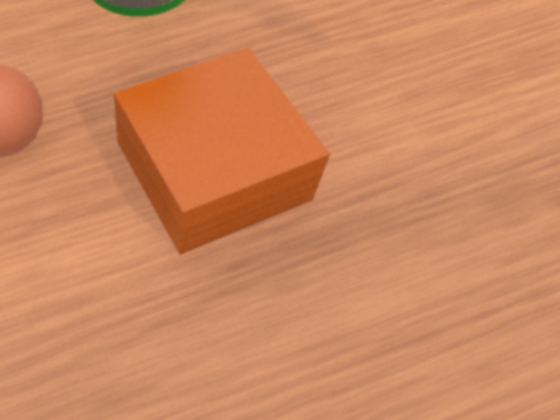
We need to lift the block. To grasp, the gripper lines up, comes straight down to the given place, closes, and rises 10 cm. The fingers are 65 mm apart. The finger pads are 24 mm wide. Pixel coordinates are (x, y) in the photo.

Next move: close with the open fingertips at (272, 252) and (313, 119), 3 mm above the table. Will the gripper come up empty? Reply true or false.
true
